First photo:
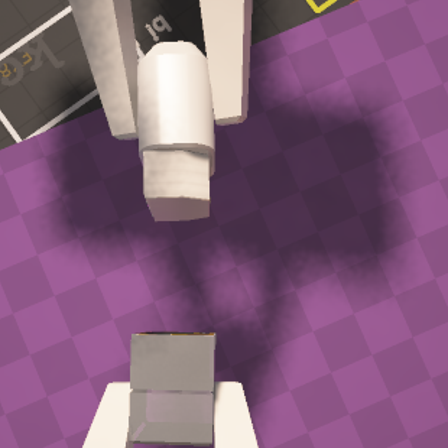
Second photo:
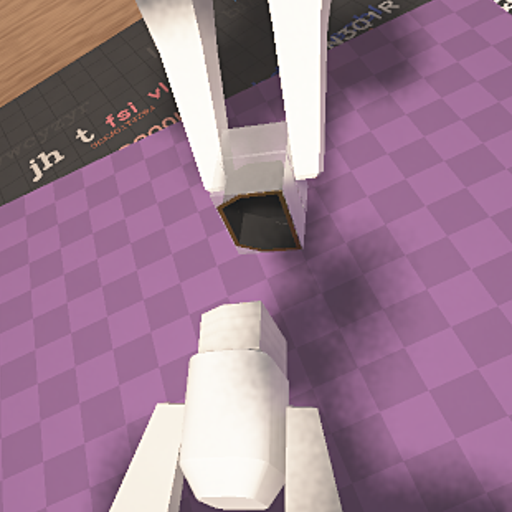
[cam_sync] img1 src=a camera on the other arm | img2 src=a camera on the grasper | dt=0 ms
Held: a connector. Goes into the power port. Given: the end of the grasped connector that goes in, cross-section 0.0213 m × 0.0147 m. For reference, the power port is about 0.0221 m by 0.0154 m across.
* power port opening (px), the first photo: (177, 333)
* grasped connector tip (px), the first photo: (179, 210)
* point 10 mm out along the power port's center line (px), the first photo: (178, 292)
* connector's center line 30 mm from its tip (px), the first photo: (176, 93)
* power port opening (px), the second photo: (258, 224)
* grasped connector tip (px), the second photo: (244, 324)
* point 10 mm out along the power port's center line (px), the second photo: (254, 256)
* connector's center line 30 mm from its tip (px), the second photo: (236, 458)
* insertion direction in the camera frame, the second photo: [0.09, -0.85, 0.52]
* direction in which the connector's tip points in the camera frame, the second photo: [0.03, -0.87, 0.49]
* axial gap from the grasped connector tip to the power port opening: 30 mm
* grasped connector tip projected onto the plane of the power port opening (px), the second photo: (257, 220)
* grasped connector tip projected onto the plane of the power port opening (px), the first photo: (176, 333)
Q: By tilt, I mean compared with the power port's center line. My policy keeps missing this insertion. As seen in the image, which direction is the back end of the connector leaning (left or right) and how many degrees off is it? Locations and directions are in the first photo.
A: Left, 3 degrees
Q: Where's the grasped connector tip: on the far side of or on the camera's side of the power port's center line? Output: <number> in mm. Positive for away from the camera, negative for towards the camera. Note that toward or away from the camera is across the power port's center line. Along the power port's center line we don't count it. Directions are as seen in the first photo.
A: -2
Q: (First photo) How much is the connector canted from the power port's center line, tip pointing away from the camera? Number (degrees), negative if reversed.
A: -3
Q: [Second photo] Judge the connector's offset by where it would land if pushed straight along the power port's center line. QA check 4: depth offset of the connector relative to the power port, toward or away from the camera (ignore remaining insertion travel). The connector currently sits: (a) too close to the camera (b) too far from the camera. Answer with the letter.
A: a
